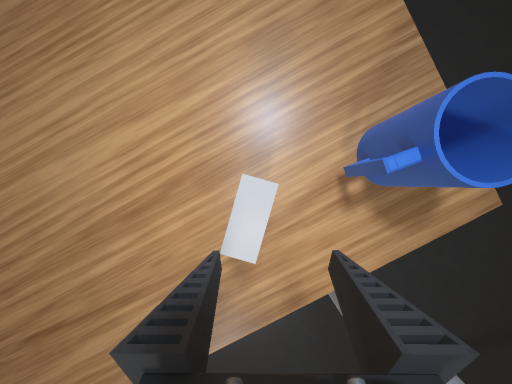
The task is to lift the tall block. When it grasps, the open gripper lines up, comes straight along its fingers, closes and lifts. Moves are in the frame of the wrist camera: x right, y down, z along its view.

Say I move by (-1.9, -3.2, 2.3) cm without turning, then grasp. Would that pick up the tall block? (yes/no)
yes

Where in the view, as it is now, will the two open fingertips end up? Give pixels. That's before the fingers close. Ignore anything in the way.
(199, 203) and (289, 202)

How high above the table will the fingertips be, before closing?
10.0 cm

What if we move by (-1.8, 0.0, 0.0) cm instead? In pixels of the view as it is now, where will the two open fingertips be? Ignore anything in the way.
(190, 260) and (300, 260)
